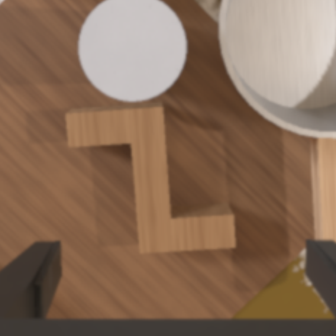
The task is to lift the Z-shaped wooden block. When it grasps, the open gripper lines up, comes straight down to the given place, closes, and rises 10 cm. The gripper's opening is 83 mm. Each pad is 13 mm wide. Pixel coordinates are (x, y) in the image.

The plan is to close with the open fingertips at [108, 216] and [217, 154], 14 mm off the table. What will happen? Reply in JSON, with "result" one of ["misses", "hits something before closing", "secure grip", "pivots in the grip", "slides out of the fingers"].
{"result": "secure grip"}
